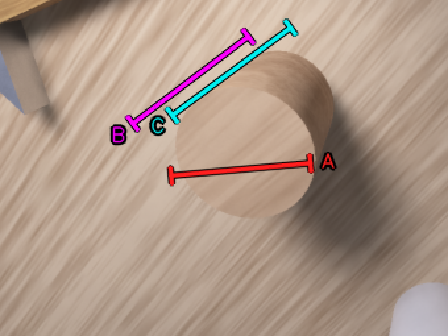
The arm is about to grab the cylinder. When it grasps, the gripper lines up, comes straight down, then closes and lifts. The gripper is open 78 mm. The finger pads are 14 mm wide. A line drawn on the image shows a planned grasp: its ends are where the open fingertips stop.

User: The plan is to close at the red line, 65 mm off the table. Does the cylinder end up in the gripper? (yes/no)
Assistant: no
